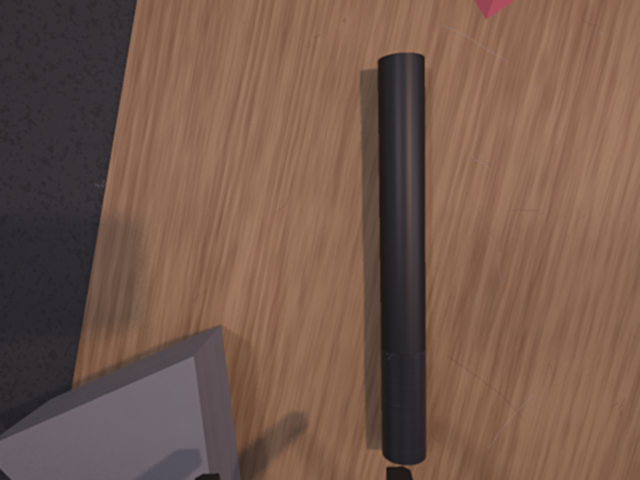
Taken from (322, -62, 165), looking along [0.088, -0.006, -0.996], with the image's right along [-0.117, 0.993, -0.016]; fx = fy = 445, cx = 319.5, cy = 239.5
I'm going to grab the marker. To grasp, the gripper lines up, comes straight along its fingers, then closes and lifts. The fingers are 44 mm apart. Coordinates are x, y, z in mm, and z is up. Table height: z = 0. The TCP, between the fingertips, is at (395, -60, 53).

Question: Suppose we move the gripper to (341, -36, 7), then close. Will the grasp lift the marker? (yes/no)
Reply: yes
